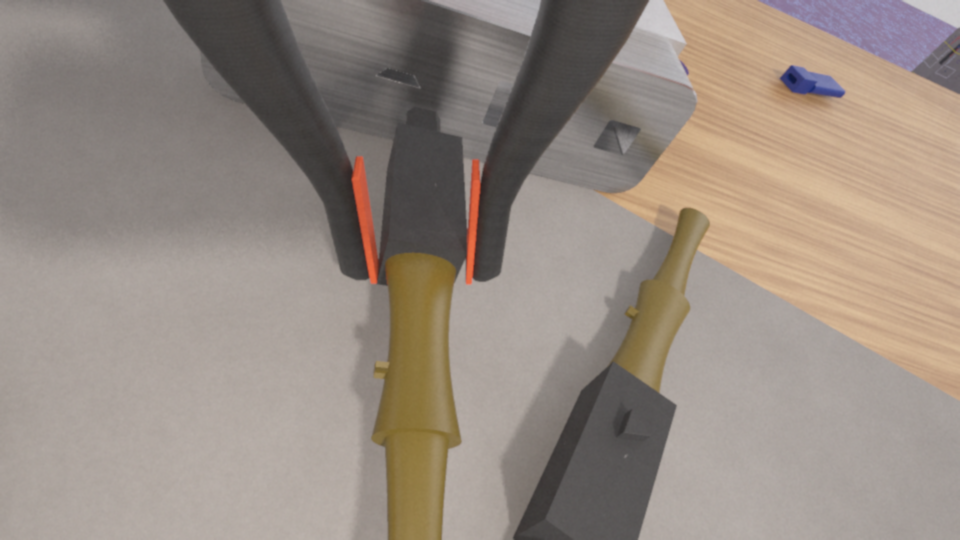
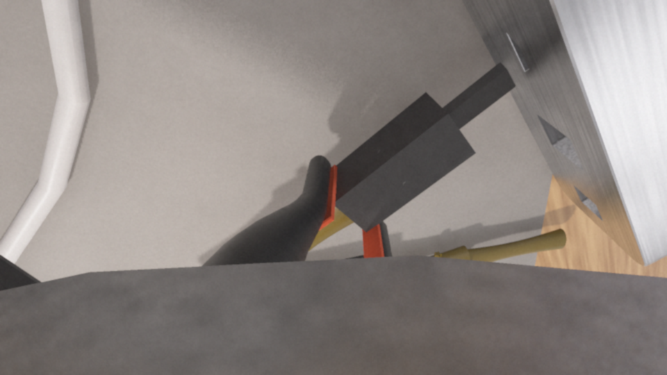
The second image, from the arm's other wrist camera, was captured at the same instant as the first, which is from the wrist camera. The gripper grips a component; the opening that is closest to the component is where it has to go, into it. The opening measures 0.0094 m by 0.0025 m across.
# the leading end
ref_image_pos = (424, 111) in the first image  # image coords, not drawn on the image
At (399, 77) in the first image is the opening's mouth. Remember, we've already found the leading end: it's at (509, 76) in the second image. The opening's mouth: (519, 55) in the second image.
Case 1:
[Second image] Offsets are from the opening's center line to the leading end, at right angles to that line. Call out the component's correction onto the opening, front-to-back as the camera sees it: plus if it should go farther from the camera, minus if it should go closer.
-8.7 mm
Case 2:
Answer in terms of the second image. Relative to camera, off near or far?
Far
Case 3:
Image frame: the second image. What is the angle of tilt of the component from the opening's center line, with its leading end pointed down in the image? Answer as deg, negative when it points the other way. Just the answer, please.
-1
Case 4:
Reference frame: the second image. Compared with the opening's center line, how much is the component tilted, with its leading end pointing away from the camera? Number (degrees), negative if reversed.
1
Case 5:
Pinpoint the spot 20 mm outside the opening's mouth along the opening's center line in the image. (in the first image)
(393, 137)
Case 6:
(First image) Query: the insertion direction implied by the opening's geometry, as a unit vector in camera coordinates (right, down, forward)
[-0.04, -0.79, 0.62]
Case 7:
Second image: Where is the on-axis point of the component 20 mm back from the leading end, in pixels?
(430, 137)
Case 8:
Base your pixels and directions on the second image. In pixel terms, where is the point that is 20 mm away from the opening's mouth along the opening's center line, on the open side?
(429, 123)
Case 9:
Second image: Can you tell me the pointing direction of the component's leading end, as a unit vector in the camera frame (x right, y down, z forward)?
[0.75, -0.60, -0.27]
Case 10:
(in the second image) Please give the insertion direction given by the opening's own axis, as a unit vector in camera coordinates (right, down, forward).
[0.76, -0.58, -0.29]
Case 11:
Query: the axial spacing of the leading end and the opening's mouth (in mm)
1.5
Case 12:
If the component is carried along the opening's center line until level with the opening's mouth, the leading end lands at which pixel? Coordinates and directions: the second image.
(516, 71)
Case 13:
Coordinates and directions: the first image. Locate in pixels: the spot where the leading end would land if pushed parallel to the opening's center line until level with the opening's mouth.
(424, 107)
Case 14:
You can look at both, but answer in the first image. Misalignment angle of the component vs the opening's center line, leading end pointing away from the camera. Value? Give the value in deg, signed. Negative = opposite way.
2
